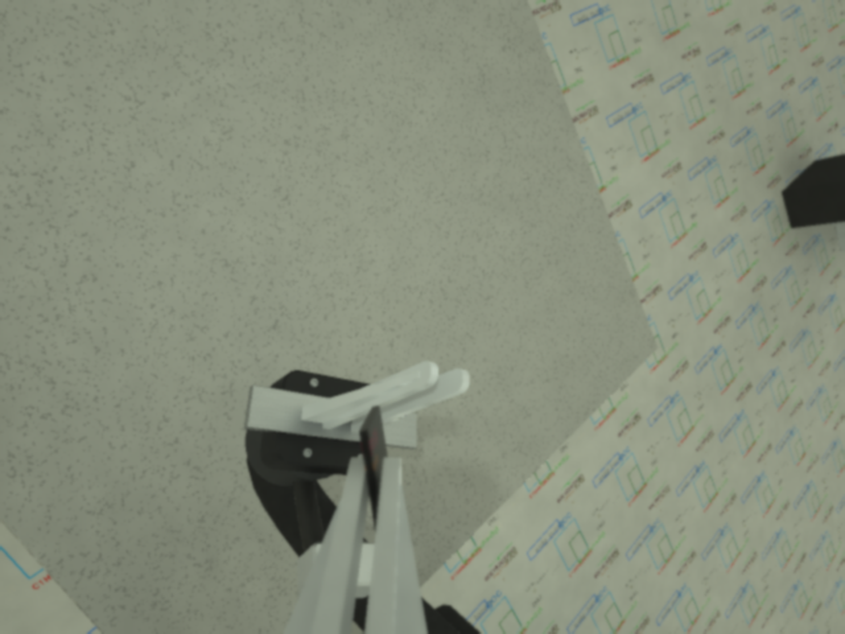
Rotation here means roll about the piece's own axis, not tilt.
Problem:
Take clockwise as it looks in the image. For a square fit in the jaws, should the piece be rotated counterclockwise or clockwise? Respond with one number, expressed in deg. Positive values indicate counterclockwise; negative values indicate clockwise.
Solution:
-9
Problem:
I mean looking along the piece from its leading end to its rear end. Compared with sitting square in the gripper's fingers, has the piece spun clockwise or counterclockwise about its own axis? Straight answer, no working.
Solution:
clockwise
